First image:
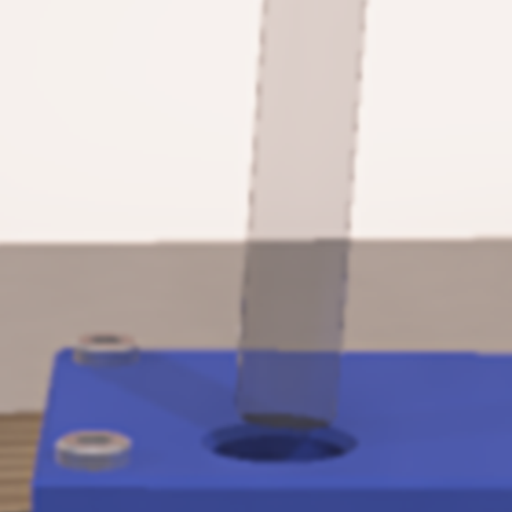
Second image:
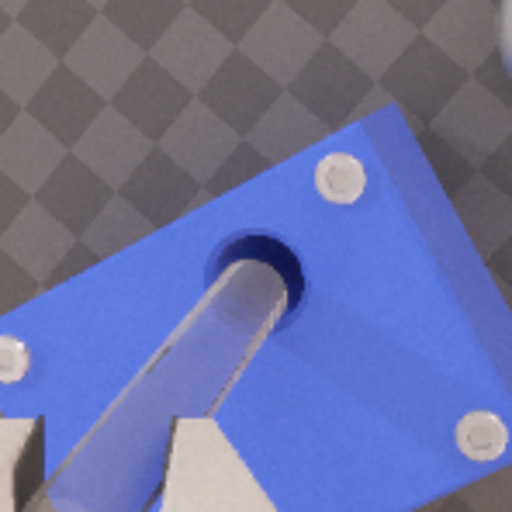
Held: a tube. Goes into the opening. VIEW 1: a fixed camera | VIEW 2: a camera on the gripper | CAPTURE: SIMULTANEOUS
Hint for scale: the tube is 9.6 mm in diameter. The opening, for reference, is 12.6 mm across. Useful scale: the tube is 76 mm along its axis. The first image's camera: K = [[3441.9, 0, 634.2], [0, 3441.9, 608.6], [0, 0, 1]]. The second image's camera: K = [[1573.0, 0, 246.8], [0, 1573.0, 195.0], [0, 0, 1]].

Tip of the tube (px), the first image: [285, 420]
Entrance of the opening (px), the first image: [279, 442]
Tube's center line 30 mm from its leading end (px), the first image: [307, 101]
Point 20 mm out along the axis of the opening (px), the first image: [280, 233]
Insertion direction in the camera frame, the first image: [-0.04, 0.95, 0.31]
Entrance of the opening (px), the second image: [256, 282]
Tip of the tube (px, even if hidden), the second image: [253, 292]
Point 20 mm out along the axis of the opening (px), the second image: [221, 311]
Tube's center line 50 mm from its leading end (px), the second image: [144, 435]
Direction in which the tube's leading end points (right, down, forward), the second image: [0.23, -0.24, 0.94]
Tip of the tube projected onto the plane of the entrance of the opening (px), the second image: [256, 289]
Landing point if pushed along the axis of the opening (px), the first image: [285, 439]
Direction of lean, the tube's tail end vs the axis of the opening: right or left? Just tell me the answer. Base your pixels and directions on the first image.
Right
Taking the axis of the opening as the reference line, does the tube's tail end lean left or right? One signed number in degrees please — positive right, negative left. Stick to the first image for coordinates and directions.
3.6
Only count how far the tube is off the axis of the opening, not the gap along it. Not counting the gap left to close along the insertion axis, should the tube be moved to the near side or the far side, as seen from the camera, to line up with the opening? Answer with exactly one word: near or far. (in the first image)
near
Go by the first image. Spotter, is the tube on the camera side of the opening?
No
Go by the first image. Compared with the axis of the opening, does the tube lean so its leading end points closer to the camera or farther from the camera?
Closer
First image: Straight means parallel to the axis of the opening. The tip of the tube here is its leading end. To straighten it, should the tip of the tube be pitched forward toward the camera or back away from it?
The tip should be pitched back away from the camera.
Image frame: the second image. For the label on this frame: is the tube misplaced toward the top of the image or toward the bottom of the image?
Bottom
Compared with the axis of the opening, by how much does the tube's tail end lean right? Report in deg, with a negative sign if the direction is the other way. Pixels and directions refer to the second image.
-0.5
